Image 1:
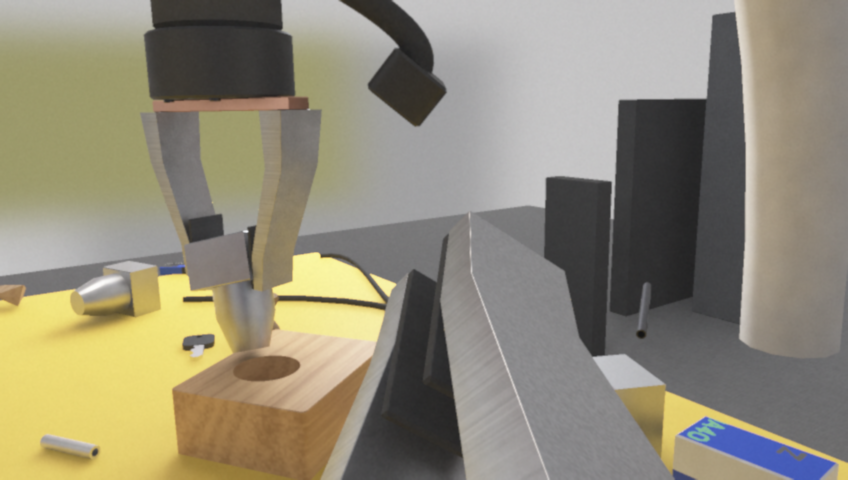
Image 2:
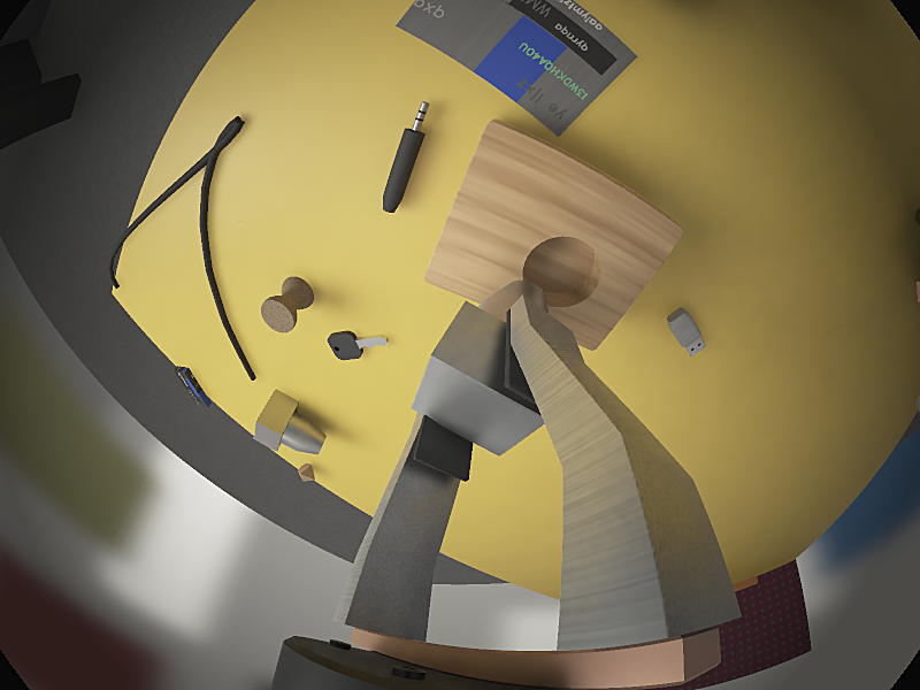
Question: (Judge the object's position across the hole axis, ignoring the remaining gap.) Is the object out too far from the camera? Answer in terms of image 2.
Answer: Yes
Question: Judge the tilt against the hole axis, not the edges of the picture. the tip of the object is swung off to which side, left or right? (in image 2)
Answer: right
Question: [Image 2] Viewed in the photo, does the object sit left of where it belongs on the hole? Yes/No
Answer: Yes
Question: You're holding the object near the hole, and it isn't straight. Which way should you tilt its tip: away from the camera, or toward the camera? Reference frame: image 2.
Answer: away
